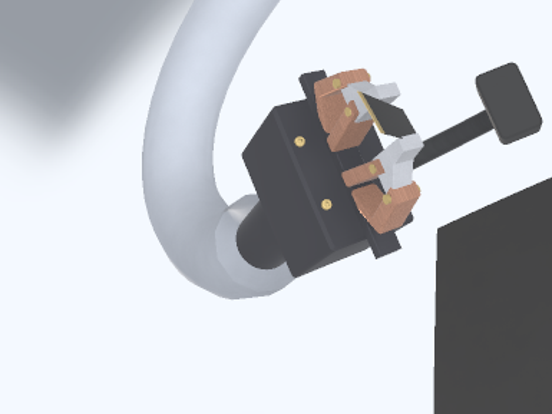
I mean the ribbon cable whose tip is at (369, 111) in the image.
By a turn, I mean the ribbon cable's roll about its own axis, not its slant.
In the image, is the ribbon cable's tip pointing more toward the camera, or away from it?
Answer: toward
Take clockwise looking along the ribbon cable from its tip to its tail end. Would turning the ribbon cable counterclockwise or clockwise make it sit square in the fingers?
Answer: clockwise
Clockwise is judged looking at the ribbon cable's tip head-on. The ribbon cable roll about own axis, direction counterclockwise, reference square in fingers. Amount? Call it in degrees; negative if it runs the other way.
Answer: 6
